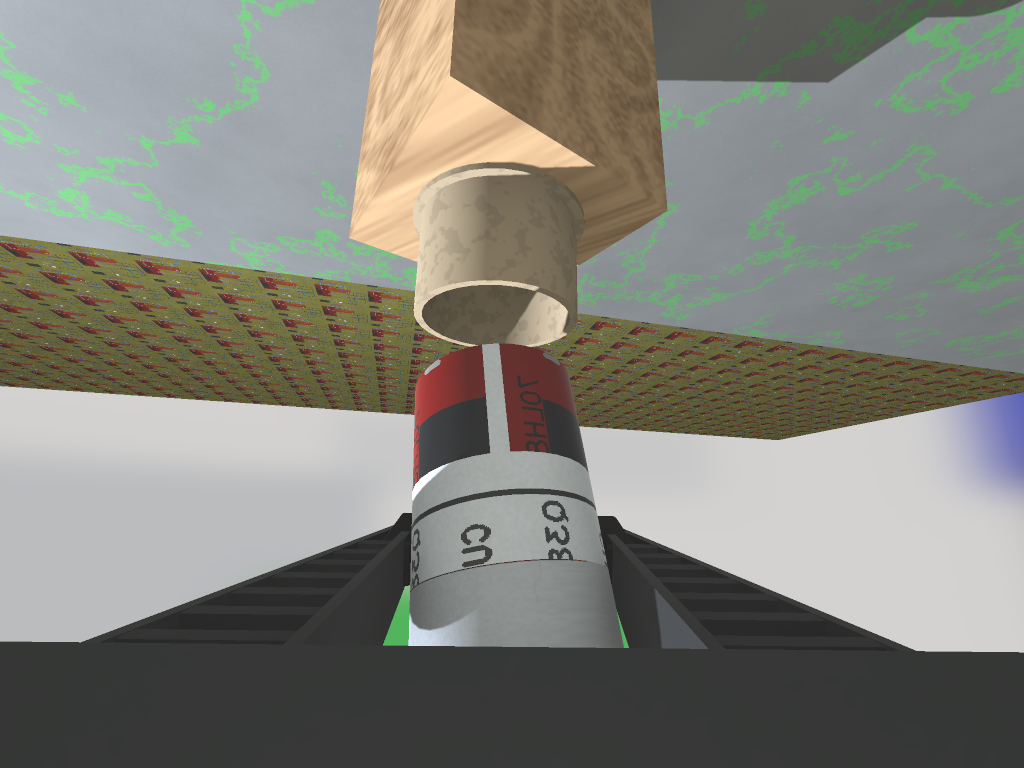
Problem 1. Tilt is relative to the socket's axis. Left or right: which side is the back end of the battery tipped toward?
Right
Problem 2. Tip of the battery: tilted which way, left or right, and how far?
6° to the left
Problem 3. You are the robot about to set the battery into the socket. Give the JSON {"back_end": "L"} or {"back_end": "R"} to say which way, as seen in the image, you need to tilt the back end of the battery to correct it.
{"back_end": "L"}
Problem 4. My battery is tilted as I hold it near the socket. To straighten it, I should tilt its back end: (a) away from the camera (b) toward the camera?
a
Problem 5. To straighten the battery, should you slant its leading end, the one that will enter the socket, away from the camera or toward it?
toward
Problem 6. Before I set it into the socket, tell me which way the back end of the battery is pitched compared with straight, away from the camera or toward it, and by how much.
Toward the camera by 19°
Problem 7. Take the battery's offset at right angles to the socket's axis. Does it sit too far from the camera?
No.
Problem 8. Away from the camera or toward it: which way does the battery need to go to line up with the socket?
away
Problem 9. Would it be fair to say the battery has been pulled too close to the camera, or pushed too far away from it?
pulled
